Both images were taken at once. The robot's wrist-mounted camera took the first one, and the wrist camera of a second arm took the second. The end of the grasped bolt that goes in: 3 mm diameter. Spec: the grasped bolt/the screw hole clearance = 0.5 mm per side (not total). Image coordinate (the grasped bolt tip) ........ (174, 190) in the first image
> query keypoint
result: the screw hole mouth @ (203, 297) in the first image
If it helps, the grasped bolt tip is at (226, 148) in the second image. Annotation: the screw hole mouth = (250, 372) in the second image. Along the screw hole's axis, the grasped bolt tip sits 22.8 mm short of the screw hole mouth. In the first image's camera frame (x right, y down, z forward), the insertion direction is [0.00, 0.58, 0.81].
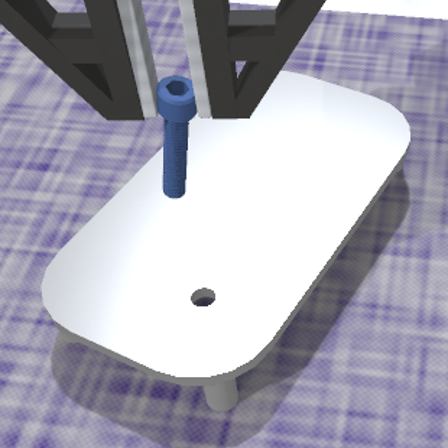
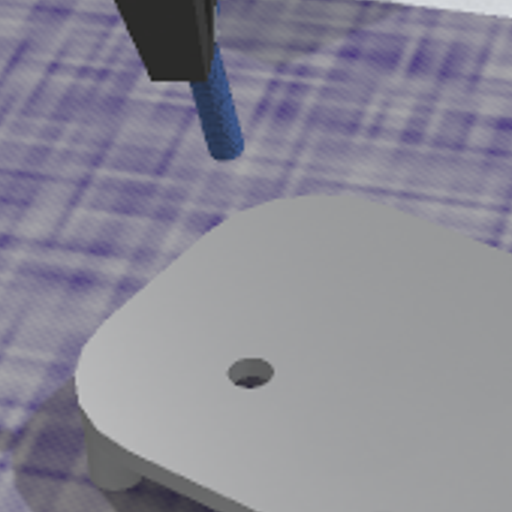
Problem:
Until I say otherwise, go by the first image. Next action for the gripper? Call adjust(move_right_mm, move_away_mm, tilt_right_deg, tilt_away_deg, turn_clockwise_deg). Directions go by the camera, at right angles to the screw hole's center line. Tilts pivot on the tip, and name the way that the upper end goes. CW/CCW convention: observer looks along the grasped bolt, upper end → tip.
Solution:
adjust(0.9, 0.8, -9, 9, 0)
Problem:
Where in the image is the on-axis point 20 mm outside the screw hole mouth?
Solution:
(183, 201)
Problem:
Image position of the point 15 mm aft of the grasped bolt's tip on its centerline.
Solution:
(177, 104)
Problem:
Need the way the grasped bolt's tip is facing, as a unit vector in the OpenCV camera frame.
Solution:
[-0.20, 0.48, 0.86]
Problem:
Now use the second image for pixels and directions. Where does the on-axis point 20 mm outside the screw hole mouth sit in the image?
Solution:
(239, 182)
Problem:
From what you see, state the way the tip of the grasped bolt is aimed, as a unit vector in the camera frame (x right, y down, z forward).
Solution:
[0.16, 0.54, 0.82]
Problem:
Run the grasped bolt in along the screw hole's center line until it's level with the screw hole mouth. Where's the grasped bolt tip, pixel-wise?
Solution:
(240, 367)
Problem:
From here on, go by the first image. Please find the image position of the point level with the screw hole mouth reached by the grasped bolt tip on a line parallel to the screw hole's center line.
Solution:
(198, 302)
